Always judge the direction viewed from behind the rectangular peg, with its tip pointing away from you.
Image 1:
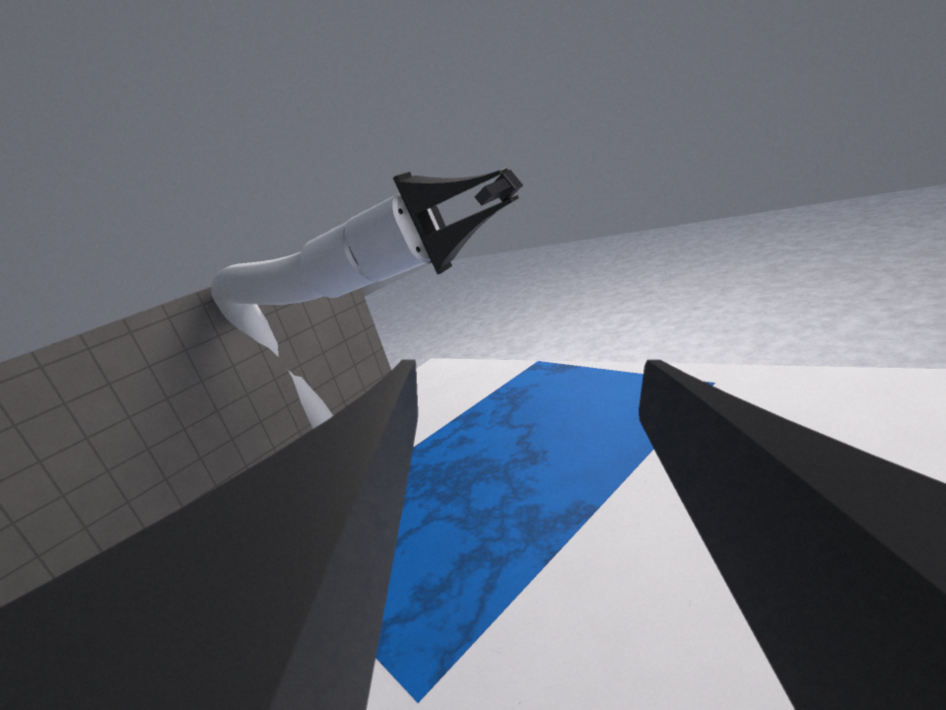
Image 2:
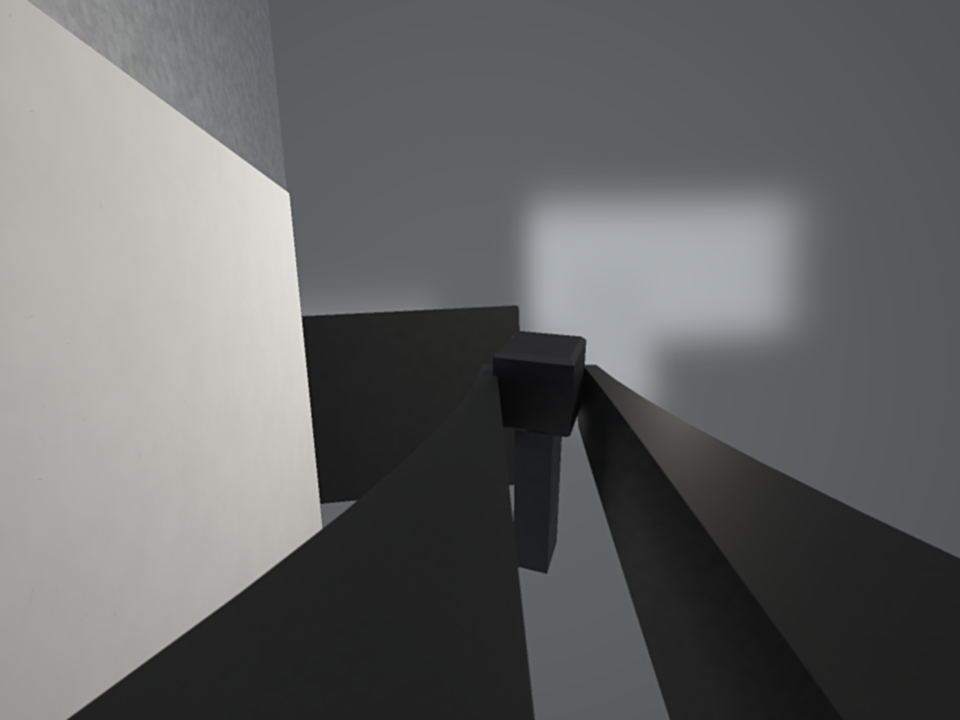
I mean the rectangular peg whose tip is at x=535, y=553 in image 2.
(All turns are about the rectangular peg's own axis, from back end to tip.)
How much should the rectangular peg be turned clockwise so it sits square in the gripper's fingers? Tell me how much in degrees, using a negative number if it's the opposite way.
-19
